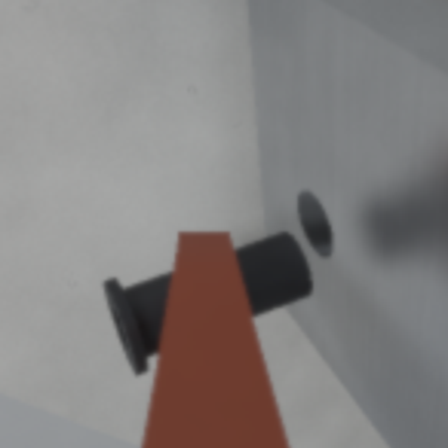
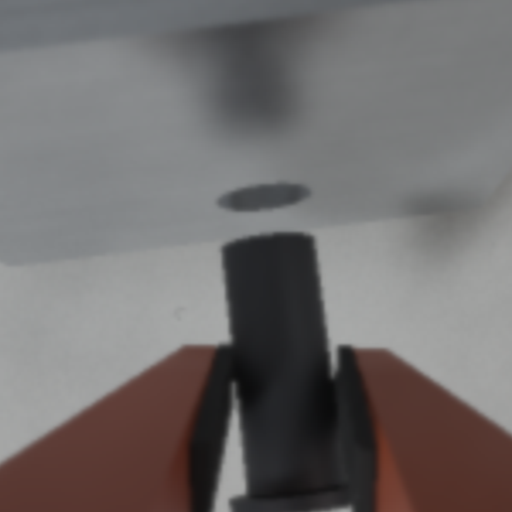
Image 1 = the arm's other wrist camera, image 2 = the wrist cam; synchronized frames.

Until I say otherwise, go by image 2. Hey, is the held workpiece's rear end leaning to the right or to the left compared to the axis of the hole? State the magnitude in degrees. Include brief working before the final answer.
Tip at [268, 244]
30 mm back along its center line: [296, 486]
If it were straight, that would be at [296, 486]
The difference has a component of 0.0 px to the right
At about 8.31 px/mm, that's 0.0 / 8.31 = 0.0 mm
Its rear end leans asin(0.0 / 30) = 0° that way
So: 0 degrees
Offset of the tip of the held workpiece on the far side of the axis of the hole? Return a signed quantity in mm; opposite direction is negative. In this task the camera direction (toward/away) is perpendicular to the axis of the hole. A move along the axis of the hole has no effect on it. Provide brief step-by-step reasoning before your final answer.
Image 2: tip at [268, 244], hole at [264, 198]
Image 1: tip at [295, 264], hole at [314, 224]
Let g be the gap along the axis, d the offset away from image 2's camera, and s the offset to the right in image 2
s ≈ -0.2 mm
In image 2 it looks 6.0 mm out along the axis: 0.96 g + 0.27 d = 6.0
In image 1 it looks 5.5 mm across the axis (down is positive): -0.69 d + 0.72 s = 5.5
Solving: g = 8.6 mm, d = -8.2 mm
So: -8.2
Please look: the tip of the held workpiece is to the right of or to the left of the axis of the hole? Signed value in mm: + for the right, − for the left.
-0.2
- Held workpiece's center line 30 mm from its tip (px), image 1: [134, 323]
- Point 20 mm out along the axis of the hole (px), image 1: [216, 258]
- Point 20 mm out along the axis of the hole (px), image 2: [281, 339]
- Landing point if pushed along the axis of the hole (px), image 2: [260, 181]
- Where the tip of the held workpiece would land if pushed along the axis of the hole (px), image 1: [337, 248]
